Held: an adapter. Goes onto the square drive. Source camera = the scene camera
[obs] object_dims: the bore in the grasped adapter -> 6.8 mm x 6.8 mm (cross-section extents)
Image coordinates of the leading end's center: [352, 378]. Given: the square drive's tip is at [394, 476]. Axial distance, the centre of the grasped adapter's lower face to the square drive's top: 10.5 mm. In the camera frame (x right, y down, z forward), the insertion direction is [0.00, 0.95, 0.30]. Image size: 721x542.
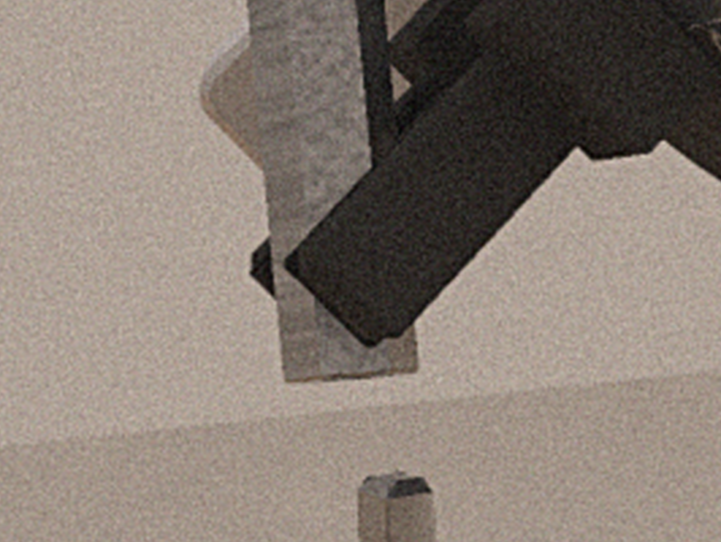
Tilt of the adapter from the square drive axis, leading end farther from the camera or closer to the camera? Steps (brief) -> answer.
If it were straight, the adapter would be seen about 78° from end-on
It's seen about 92° from end-on
Its top leans 92 - 78 = 14° farther from the camera, so its leading end points closer to the camera
Answer: Closer
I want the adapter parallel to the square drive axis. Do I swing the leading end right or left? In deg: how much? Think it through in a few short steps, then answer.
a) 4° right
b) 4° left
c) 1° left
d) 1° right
Leading end at [352, 378]
30 mm back along its center line: [325, 101]
If it were straight, that would be at [342, 100]
The difference has a component of 17.9 px left
At about 9.38 px/mm, that's 17.9 / 9.38 = 1.9 mm
Its top leans asin(1.9 / 30) = 4° that way, so its leading end points right
Answer: b
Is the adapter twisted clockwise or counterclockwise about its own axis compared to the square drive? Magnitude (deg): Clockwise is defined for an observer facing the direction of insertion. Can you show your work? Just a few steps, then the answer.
Across its leading end, its midline runs from [302, 380] to [400, 375]
Matched to the square drive, that would run from [300, 381] to [402, 375]
So it's rolled about 3° counterclockwise
Answer: Counterclockwise, 3°
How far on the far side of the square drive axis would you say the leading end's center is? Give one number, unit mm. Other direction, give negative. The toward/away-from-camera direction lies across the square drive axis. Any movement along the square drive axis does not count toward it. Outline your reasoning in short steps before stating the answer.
Leading end at [352, 378], square drive at [394, 476]
Gap along the axis ≈ 10.5 mm
Pushed straight on, it lands at [355, 472]
Its miss has a component of 5.2 px farther from the camera
Scale that way ≈ 2.09 px/mm
Offset = 5.2 / 2.09 = 2.5 mm
Answer: 2.5
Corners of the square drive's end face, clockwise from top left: [362, 475], [402, 469], [427, 477], [387, 484]
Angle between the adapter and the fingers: 48°
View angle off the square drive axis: 77°
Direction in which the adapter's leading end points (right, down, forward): [0.09, 0.99, 0.07]
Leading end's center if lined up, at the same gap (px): [392, 382]
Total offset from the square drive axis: 5.0 mm
